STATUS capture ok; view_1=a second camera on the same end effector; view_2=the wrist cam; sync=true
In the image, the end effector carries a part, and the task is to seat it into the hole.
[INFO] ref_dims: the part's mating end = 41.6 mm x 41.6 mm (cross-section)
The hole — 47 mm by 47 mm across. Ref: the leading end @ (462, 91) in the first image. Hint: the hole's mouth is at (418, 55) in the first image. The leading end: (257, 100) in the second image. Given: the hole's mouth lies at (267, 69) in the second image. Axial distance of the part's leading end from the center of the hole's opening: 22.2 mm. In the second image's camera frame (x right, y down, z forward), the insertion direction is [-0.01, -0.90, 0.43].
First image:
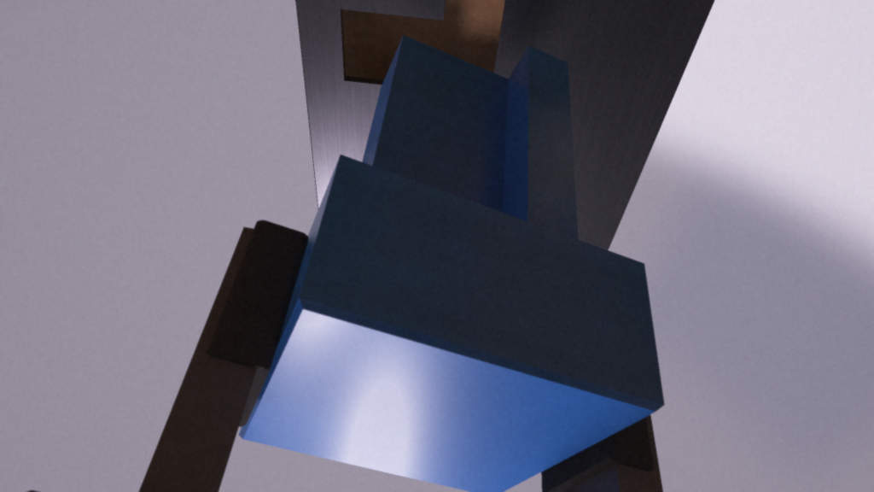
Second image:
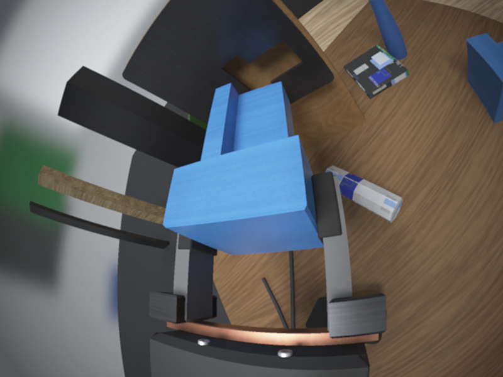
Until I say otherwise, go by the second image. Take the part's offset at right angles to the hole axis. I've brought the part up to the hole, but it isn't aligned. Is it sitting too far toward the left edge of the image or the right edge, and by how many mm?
The left edge, 8.8 mm
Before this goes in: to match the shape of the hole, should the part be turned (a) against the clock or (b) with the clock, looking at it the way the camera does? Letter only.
a
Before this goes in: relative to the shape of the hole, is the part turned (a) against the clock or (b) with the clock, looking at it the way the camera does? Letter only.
b
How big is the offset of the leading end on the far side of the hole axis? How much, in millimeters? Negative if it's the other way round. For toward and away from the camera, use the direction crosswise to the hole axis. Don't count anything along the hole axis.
11.6
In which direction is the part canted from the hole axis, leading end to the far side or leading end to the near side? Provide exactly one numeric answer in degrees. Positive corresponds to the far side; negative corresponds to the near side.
3.2
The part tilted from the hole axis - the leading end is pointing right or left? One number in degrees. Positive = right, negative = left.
1.4
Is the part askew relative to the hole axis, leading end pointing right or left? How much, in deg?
right, 1.4°
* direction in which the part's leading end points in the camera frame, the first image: [0.10, -0.78, 0.62]
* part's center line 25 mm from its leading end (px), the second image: (256, 125)
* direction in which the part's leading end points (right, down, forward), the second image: [0.02, -0.88, 0.47]
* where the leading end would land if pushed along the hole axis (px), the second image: (256, 82)
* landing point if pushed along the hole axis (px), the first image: (465, 48)
